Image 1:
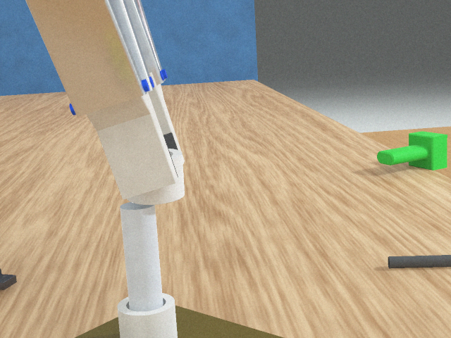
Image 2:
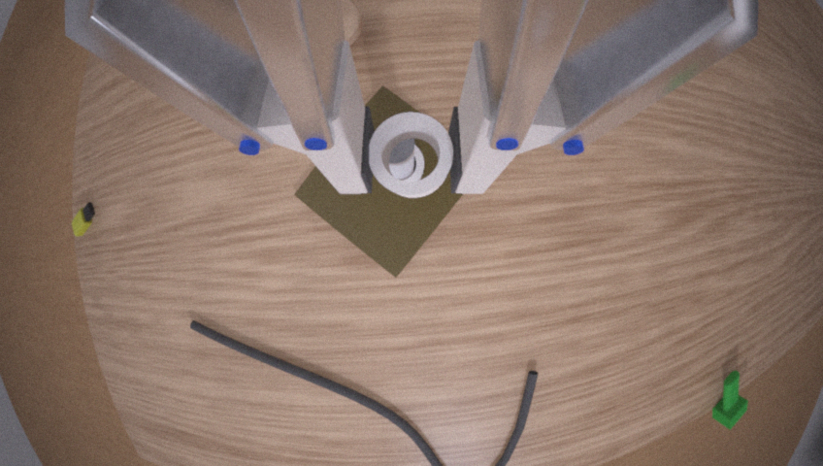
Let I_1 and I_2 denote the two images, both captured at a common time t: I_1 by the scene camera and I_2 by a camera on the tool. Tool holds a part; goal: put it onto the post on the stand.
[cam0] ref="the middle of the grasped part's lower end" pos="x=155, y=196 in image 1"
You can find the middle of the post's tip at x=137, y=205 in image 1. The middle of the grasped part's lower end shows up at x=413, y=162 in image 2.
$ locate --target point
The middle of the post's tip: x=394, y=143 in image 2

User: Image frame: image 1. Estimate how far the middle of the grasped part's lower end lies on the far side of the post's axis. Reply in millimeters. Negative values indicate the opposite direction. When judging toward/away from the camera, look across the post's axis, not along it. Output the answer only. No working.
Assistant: 5.7
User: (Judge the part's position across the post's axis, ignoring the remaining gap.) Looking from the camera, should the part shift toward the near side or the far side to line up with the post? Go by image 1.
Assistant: Near side
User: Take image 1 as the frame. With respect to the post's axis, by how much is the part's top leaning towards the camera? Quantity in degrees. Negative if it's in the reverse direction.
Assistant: 3
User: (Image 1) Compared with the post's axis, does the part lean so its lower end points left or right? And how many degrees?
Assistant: Left, 1°
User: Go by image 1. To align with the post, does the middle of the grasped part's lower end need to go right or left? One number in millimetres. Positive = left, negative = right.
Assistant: 8.0
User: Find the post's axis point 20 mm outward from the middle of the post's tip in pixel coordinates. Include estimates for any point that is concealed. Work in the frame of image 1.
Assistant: x=133, y=158
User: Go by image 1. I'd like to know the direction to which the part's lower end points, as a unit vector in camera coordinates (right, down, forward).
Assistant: [0.04, 0.97, 0.26]
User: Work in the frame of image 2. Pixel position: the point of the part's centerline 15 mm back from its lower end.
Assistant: x=410, y=154
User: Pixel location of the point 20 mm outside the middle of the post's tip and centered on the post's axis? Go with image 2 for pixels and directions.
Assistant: x=390, y=128
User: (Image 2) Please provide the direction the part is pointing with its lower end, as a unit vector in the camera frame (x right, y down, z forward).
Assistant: [0.06, -0.07, 1.00]
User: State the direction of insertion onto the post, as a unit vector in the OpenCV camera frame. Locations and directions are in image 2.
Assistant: [0.00, -0.05, 1.00]
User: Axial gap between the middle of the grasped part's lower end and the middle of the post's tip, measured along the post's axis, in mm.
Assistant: 1.8 mm
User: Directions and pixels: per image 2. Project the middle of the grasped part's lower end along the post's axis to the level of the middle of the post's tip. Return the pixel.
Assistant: x=413, y=163
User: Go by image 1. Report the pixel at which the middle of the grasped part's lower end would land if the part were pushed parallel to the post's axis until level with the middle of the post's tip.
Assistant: x=156, y=200
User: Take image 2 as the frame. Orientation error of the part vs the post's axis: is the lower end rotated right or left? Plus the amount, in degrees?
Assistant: Right, 3°
